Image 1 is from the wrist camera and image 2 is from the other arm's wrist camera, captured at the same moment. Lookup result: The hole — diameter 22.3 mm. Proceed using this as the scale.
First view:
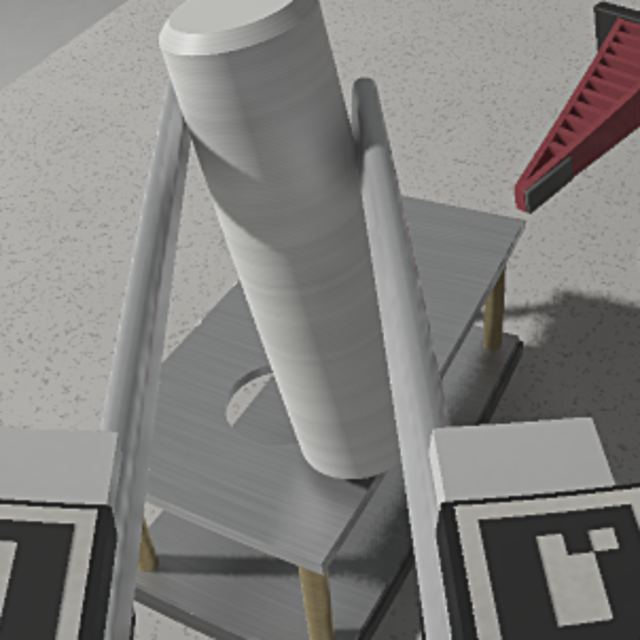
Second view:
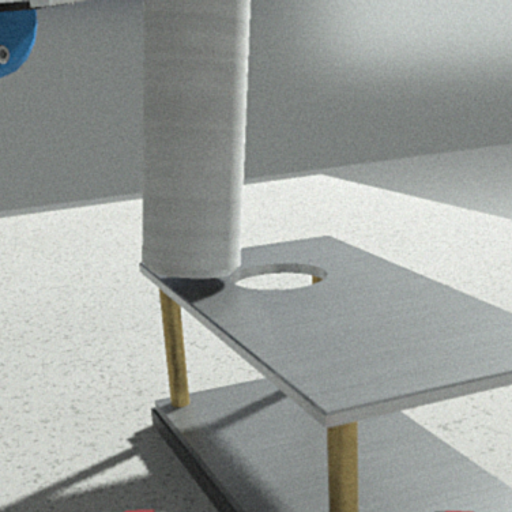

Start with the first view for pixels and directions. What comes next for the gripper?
Tilt the gripped peg's tail end 9° right, pivoting on its leading end. Shift the gripped peg 1.4 cm left and 1.4 cm to the far side. Then push it straight in.
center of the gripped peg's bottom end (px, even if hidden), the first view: (363, 438)
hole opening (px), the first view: (282, 402)
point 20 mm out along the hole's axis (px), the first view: (271, 325)
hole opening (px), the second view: (278, 275)
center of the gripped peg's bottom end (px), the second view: (191, 271)
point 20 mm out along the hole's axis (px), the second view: (274, 187)
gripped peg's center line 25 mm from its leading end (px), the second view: (193, 156)
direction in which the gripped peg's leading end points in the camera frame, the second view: [-0.06, 0.95, 0.29]
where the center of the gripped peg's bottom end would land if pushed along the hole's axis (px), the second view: (192, 283)
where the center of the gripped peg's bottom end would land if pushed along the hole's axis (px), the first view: (364, 448)
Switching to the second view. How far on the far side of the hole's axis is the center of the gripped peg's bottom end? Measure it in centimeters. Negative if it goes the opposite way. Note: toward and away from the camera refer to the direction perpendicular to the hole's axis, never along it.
-0.2
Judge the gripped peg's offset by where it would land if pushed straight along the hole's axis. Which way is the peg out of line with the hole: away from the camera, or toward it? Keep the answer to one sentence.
It is out of line toward the camera.
